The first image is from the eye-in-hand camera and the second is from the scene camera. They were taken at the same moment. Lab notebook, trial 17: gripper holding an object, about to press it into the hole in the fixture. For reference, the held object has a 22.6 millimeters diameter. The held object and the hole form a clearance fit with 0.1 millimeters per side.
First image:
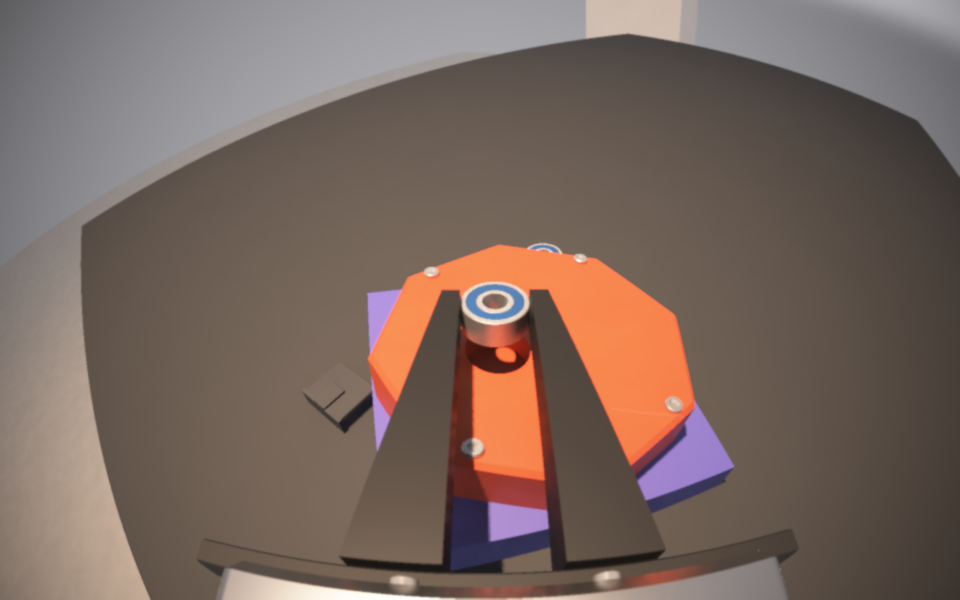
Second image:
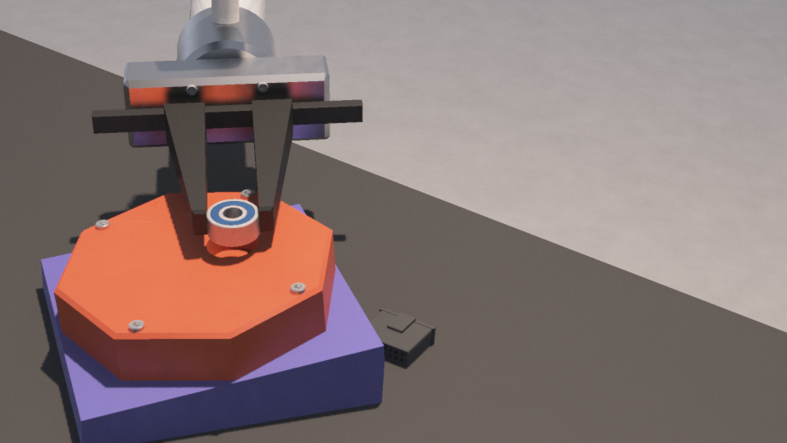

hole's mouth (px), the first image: (497, 348)
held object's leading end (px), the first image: (494, 324)
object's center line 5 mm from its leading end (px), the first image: (494, 312)
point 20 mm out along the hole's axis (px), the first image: (502, 304)
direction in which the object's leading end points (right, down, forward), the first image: [0.01, 0.80, 0.60]
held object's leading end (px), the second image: (233, 231)
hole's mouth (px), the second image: (232, 243)
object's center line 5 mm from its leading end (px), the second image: (233, 222)
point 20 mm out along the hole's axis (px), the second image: (227, 204)
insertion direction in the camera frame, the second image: [0.04, 0.85, 0.52]
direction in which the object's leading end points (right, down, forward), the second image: [-0.02, 0.83, 0.55]
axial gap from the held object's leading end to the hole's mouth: 8.2 mm
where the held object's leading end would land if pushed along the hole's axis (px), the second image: (235, 247)
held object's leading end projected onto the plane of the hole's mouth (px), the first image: (493, 341)
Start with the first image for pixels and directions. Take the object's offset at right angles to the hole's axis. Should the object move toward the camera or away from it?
toward
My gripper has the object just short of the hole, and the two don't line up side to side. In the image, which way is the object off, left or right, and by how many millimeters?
Left, 1.8 mm
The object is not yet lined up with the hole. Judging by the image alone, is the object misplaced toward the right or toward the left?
Toward the left
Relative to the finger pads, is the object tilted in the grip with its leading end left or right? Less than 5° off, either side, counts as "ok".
ok
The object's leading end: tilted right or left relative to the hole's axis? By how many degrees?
right, 3°
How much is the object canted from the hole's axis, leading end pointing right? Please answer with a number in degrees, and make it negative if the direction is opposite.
+3
